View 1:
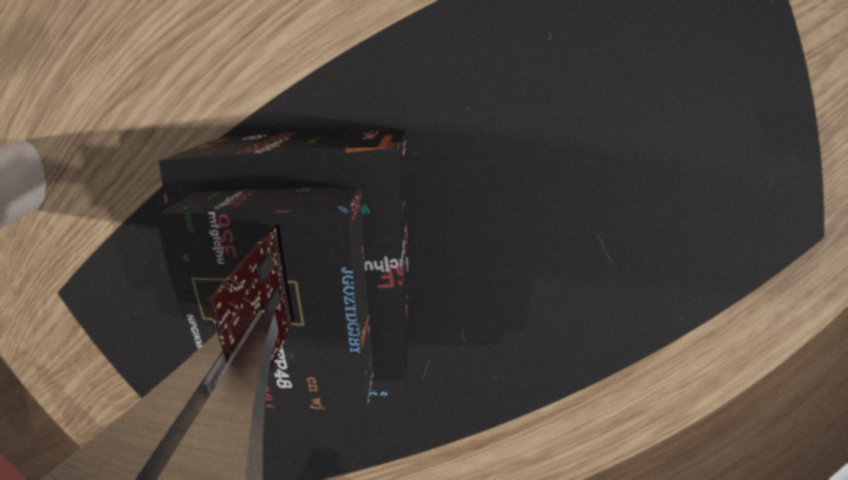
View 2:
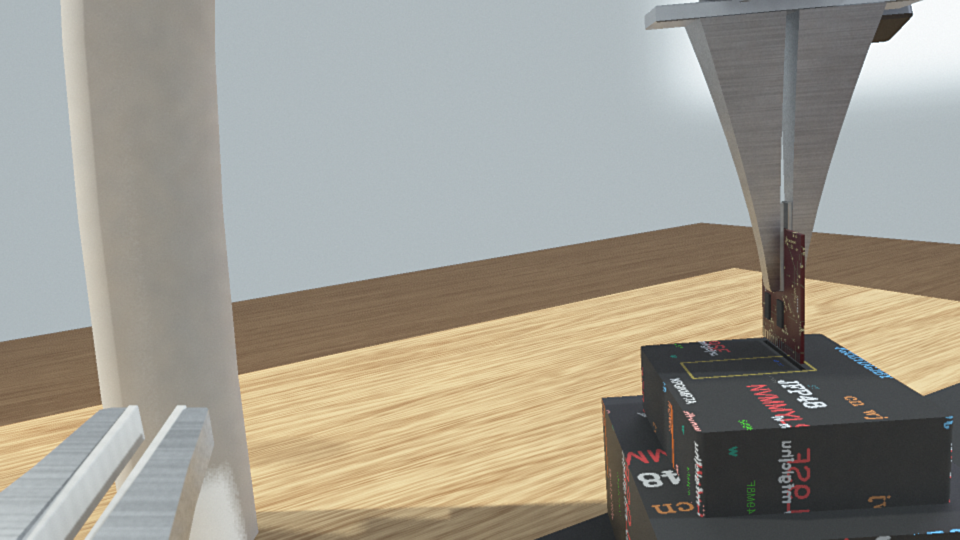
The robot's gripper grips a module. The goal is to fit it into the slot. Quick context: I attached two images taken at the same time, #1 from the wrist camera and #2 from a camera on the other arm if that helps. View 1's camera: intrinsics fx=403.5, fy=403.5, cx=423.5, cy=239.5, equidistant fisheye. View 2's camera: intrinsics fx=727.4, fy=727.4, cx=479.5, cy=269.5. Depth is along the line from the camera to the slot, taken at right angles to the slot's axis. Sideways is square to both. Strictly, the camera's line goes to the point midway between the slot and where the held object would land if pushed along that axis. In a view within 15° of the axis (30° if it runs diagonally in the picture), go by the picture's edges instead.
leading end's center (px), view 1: (281, 278)
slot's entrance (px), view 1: (284, 276)
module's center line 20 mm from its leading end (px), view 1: (264, 306)
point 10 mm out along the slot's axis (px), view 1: (276, 288)
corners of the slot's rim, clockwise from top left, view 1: (273, 224), (279, 224), (295, 322), (289, 321)
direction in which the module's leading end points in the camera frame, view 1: [0.00, -0.39, 0.92]
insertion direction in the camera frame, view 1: [0.00, -0.38, 0.92]
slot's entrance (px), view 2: (782, 354)
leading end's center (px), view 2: (782, 348)
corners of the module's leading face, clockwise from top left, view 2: (762, 335), (766, 335), (804, 364), (800, 364)
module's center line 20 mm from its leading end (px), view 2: (782, 302)
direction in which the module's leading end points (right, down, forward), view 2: [0.08, 0.98, 0.18]
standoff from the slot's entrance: 2.3 mm
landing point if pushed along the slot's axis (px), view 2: (782, 354)
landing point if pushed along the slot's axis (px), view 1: (283, 276)
